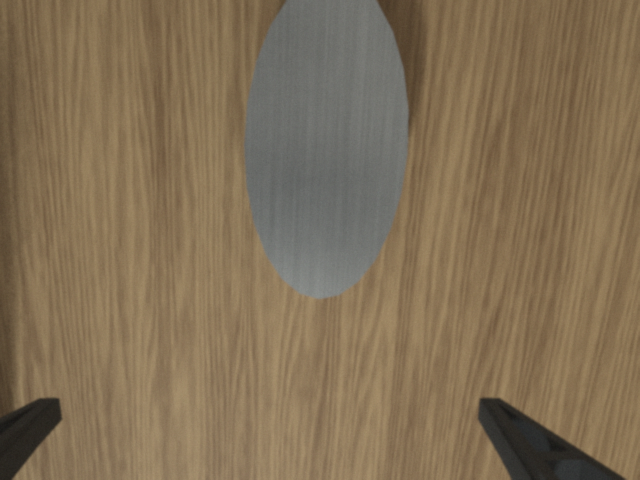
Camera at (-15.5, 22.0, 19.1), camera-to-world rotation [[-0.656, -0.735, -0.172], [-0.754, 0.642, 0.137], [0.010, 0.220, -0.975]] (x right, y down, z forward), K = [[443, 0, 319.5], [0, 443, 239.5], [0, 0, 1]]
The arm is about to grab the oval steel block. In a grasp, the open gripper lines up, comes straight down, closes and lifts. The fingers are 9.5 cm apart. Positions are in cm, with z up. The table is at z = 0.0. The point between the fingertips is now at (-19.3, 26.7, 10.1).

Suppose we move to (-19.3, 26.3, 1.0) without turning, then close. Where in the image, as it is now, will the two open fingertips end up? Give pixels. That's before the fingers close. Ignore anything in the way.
(184, 277) and (407, 277)

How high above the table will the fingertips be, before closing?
1.0 cm

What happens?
It slips out as the fingers close.
